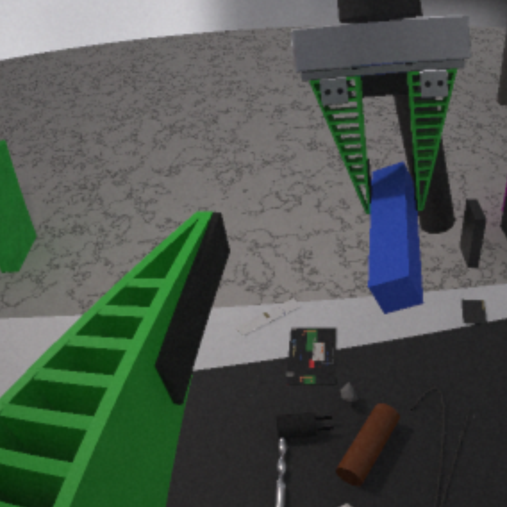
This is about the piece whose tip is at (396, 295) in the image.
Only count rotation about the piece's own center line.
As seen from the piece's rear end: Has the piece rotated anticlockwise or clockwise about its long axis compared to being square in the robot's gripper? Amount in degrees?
clockwise, 17°

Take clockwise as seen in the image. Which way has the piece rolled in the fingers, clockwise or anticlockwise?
anticlockwise
